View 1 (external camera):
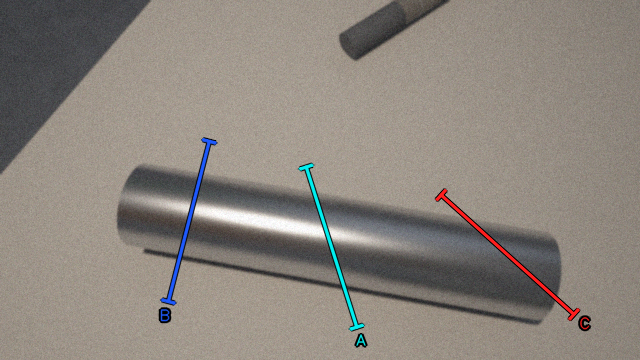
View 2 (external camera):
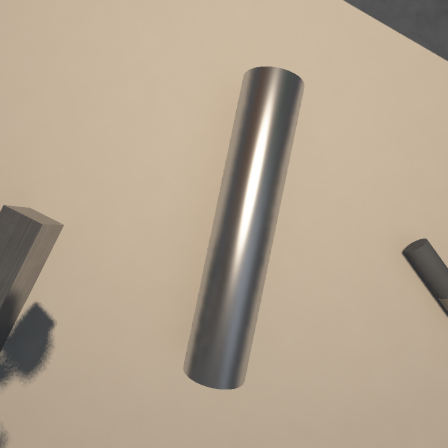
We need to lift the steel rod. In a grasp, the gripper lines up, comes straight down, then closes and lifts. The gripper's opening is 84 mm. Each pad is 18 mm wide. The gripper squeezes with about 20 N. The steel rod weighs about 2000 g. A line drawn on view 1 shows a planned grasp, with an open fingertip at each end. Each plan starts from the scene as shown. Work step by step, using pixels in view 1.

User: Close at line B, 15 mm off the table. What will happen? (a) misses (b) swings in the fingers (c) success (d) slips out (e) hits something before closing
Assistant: Open fingertips: (168, 301) and (209, 141)
Way in: clear.
The fingers overlap it by 26 mm from their tips.
Width at the pads: 41 mm
Once gripped, the pads press on it head-on.
Weight: about 2000 g
Center of mass: (333, 238), 73 mm horizontally from the middle of where it's gripped
That's more twist than the pads can resist.
Answer: b

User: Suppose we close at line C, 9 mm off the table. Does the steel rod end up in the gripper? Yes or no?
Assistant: Open fingertips: (441, 195) and (573, 314)
Way in: clear.
The fingers overlap it by 33 mm from their tips.
They meet a corner or a slope.
That's too steep for friction to hold.
Answer: No
